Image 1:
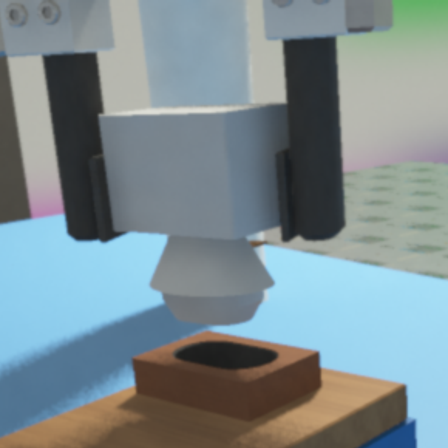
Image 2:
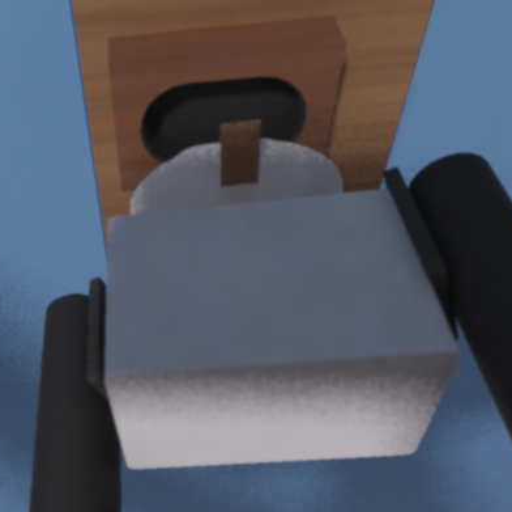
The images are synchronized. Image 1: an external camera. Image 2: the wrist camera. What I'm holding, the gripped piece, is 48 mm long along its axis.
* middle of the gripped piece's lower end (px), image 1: (214, 317)
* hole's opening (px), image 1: (224, 354)
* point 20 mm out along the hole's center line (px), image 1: (217, 274)
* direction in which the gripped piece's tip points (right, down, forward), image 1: [0.07, 0.95, 0.31]
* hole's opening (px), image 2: (222, 125)
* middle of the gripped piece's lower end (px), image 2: (228, 170)
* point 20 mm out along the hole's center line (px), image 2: (237, 198)
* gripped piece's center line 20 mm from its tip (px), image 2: (243, 253)
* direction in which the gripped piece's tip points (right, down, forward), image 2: [0.02, -0.77, 0.64]
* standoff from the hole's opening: 10.0 mm
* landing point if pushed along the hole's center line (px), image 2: (221, 136)
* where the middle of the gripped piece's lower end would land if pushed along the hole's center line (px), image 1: (218, 356)

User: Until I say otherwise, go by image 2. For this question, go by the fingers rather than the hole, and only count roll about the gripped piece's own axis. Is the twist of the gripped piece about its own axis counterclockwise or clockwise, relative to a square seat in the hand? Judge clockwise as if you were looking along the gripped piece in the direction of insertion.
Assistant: clockwise

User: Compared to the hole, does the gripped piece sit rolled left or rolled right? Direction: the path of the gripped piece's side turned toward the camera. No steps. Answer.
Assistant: left

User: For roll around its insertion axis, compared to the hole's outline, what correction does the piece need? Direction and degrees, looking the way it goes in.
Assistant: Clockwise 3°

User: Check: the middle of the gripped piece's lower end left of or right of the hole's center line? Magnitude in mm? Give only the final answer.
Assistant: 0.5 mm left

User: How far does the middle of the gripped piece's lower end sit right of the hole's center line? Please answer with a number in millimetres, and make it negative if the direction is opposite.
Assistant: -0.5

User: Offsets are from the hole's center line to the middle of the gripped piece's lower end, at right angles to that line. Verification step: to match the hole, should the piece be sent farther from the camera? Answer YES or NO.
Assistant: NO
